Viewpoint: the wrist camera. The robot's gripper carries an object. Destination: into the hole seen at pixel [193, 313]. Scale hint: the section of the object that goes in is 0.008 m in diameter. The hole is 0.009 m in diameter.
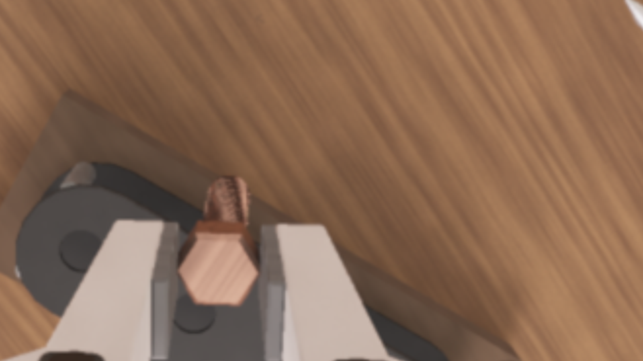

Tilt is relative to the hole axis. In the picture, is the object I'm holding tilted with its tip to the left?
No

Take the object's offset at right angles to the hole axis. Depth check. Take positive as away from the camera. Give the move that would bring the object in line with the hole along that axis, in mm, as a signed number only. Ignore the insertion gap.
+26.5

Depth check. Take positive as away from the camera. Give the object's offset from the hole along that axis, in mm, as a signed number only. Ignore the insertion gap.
-26.5

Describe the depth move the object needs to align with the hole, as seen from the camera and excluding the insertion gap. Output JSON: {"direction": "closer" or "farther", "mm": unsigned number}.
{"direction": "farther", "mm": 26.5}

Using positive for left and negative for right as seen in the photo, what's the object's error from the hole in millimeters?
-5.8 mm

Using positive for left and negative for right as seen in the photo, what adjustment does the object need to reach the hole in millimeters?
+5.8 mm

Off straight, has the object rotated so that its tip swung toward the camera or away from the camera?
Toward the camera

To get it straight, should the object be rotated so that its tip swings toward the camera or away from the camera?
Away from the camera
